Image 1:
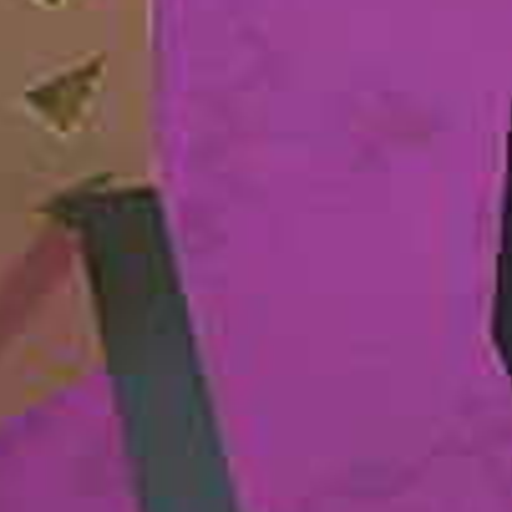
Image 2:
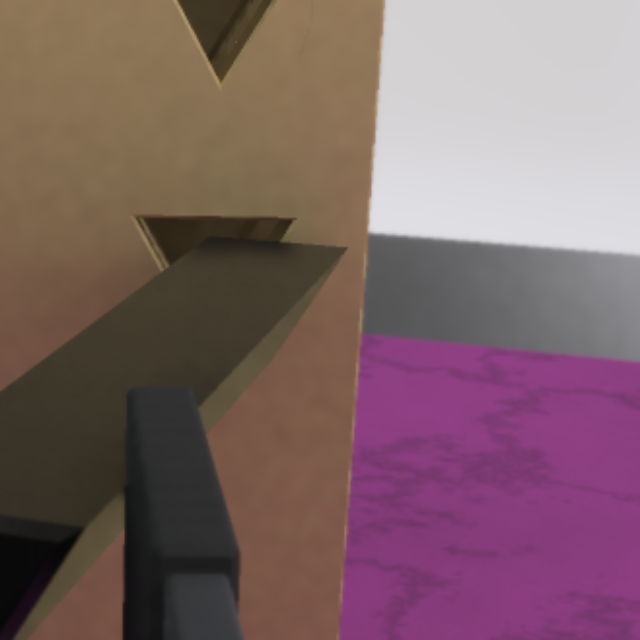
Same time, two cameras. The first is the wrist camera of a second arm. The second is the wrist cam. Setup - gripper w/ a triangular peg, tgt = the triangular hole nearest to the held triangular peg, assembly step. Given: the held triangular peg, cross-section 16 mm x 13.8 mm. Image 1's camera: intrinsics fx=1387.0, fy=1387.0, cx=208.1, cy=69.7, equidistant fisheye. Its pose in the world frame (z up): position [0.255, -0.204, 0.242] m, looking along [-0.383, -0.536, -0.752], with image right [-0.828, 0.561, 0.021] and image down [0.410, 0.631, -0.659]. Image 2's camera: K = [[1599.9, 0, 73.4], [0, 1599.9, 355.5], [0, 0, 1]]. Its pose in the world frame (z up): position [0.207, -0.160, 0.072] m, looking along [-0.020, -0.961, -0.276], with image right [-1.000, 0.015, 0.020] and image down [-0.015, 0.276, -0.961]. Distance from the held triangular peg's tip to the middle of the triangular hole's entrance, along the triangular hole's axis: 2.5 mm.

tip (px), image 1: (114, 201)
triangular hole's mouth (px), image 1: (74, 206)
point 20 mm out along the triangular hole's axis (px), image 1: (131, 282)
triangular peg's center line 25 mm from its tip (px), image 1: (140, 314)
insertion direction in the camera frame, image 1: [-0.56, -0.63, 0.54]
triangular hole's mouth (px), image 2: (212, 264)
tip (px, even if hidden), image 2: (278, 279)
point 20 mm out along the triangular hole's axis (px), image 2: (231, 307)
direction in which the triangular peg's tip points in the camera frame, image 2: [0.35, -0.27, 0.90]
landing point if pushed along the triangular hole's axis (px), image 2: (275, 274)
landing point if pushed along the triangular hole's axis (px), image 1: (107, 192)
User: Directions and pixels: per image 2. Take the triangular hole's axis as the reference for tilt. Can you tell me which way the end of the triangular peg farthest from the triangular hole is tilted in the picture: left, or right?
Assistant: Left
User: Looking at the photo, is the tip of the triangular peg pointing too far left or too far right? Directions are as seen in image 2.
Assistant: It's pointing too far right.
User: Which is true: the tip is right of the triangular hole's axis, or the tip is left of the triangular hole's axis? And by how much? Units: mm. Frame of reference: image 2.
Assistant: right, 7 mm
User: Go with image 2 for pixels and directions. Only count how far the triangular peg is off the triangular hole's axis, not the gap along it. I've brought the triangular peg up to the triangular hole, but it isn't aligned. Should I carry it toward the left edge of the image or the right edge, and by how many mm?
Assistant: The left edge, 7 mm
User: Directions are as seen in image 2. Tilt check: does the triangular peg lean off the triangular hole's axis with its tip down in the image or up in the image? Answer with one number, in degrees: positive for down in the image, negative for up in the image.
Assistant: -1
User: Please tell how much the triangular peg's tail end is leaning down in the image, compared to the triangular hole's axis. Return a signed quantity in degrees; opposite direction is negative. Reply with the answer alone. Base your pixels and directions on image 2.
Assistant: 1
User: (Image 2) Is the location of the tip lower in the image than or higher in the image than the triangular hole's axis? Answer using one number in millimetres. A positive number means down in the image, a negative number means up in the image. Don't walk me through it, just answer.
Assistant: 1
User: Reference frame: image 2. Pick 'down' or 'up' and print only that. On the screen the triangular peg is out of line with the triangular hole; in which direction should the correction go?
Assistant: up
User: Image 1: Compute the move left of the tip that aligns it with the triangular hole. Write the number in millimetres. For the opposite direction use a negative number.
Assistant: 7
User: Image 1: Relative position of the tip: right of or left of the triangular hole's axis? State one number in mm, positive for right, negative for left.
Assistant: 7
